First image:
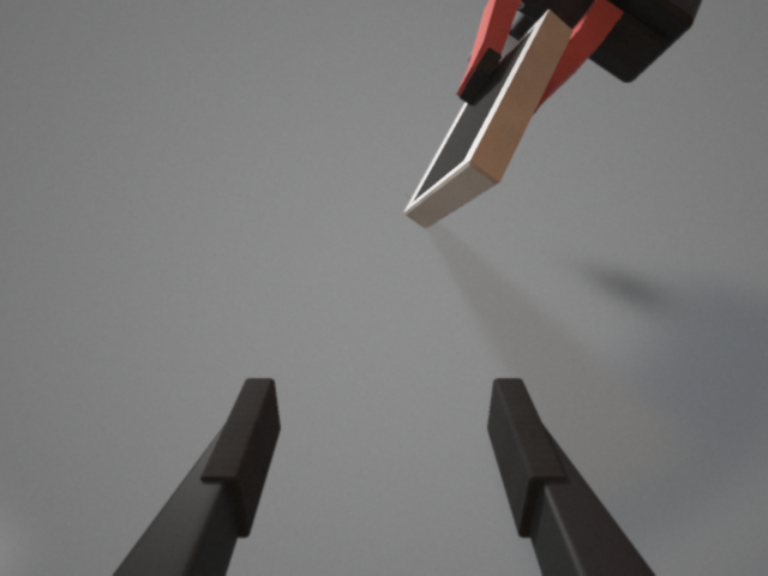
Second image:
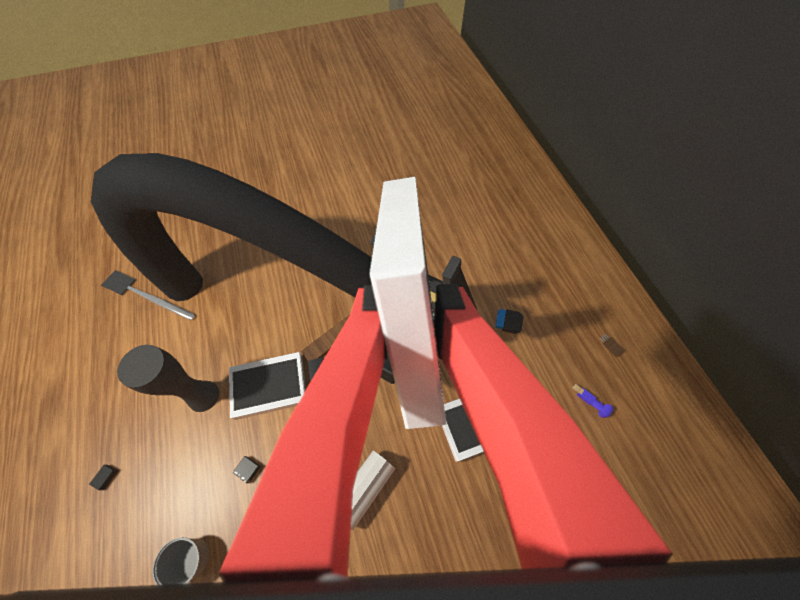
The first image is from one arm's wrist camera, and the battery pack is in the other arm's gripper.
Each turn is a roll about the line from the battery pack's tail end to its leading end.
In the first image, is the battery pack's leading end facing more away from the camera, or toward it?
Toward
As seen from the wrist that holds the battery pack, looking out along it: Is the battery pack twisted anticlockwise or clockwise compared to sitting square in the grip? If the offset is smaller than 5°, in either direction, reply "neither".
Anticlockwise
